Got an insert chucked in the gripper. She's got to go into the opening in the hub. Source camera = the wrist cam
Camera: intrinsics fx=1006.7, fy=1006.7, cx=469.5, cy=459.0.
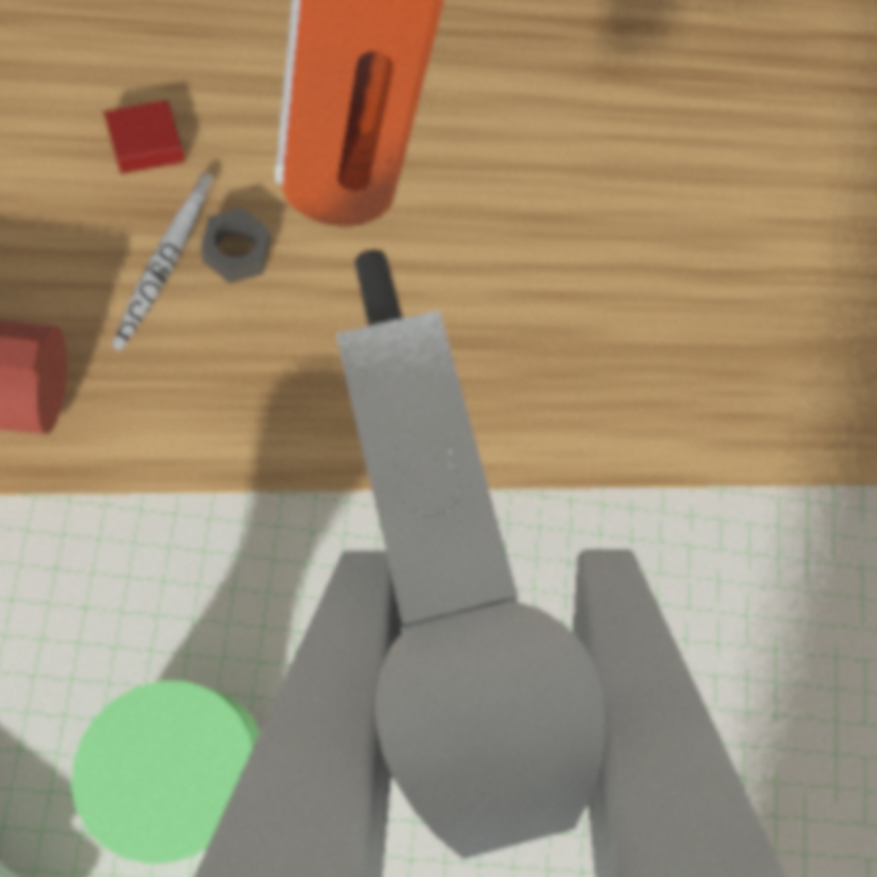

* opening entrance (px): (363, 127)
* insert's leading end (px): (378, 303)
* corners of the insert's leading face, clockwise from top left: (352, 254), (384, 247), (399, 344), (372, 351)
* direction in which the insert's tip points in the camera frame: [-0.25, -0.90, 0.36]
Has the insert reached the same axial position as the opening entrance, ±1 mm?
no
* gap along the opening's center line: 29.6 mm
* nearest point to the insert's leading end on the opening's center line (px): (352, 294)
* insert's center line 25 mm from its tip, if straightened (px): (369, 470)
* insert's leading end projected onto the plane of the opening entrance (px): (387, 137)
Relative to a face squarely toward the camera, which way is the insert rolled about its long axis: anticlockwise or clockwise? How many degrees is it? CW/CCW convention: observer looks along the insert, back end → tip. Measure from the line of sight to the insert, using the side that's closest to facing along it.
2° clockwise
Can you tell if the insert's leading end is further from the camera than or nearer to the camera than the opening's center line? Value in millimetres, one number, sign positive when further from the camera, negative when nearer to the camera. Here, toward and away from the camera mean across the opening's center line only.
1.7
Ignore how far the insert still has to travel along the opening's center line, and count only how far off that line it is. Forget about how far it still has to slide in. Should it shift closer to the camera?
Yes
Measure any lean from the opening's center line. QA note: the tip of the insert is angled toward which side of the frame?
Left
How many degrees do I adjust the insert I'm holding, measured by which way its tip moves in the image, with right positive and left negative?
15°
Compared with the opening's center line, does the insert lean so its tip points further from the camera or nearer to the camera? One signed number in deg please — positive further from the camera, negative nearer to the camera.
-2
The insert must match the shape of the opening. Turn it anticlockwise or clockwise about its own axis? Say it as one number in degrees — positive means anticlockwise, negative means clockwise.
-14
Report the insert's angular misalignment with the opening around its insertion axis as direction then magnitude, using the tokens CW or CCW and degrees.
CCW 14
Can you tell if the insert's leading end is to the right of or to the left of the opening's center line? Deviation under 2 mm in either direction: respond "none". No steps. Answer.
right
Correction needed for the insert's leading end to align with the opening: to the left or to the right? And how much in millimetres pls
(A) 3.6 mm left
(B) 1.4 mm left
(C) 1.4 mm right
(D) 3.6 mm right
A
